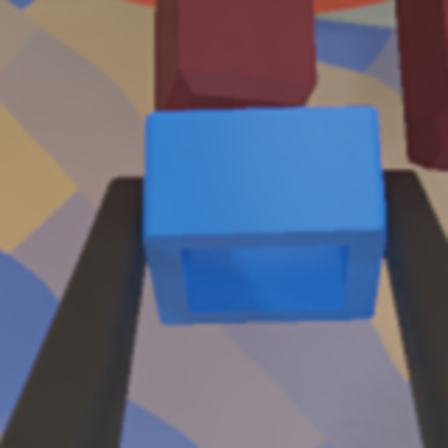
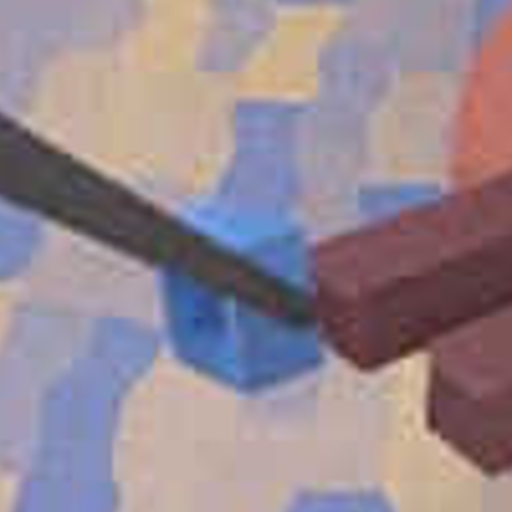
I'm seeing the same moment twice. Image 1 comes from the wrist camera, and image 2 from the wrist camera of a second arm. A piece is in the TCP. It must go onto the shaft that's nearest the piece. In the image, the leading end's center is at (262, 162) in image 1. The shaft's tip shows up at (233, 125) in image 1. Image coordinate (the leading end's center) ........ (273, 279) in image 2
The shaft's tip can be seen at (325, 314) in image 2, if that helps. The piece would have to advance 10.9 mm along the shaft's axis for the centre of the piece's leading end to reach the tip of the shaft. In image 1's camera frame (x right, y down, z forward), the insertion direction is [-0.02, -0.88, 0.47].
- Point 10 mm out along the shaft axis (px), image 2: (276, 333)
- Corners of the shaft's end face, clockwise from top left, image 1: (192, 93), (297, 104), (270, 154), (171, 144)

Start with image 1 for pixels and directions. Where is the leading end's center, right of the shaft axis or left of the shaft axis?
Right

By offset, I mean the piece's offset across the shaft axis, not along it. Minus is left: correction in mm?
-3.4 mm

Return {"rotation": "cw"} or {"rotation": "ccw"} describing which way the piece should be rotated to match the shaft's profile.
{"rotation": "cw"}

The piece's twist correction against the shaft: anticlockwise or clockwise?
The twist correction is clockwise.
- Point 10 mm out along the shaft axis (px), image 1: (234, 197)
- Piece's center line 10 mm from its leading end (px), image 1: (264, 242)
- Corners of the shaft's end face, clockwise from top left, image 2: (303, 264), (348, 299), (347, 364), (303, 328)
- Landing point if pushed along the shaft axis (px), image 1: (260, 79)
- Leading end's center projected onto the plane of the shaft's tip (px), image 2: (327, 259)
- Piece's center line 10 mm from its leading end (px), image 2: (221, 298)

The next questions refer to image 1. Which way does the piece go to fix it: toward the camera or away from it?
Away from the camera, 10.7 mm.

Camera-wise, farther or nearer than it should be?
Nearer

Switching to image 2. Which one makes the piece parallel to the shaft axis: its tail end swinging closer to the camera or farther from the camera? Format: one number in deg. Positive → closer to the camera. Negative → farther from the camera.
0
